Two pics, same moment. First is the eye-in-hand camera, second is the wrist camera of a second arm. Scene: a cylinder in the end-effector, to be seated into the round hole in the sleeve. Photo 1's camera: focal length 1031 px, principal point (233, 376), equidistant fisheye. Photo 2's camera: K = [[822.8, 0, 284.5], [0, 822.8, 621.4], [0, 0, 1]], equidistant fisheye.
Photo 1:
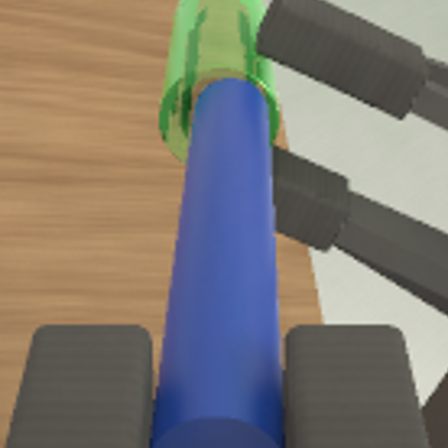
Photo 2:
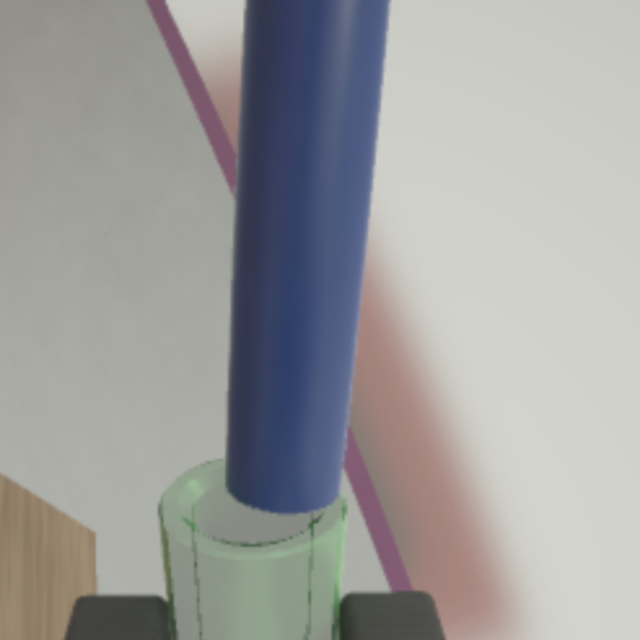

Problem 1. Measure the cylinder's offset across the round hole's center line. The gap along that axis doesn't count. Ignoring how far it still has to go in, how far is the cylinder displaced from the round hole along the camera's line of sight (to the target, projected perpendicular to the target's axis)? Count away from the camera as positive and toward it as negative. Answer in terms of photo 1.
-2.6 mm
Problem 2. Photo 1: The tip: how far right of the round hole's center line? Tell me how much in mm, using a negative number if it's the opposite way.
1.9
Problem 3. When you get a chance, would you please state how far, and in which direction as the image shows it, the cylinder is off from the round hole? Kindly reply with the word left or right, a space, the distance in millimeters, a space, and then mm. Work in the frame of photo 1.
right 1.9 mm
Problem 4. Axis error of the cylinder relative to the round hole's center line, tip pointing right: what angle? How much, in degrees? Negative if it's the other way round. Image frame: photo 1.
1
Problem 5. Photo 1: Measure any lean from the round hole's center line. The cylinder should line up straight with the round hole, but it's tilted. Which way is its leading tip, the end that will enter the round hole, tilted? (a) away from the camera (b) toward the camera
a
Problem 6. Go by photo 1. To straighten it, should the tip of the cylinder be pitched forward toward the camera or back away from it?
The tip should be pitched forward toward the camera.
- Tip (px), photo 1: (231, 113)
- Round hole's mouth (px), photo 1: (219, 121)
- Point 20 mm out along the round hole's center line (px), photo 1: (218, 177)
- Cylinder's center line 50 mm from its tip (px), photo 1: (225, 258)
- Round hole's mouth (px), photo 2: (252, 499)
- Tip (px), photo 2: (282, 484)
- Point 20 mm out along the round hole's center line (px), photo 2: (250, 315)
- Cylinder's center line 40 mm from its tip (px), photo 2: (312, 69)
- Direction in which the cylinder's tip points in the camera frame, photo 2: [-0.06, 0.78, 0.63]
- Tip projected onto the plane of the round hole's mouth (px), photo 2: (282, 503)
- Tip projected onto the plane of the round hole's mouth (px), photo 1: (231, 107)
